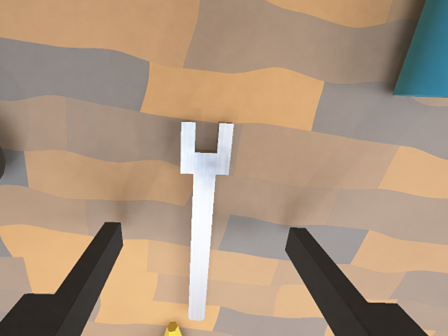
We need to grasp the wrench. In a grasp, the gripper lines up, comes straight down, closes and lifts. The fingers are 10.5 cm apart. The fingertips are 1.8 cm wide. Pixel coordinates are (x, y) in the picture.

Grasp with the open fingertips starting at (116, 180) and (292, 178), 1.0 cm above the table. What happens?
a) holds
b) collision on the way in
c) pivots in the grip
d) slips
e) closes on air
e
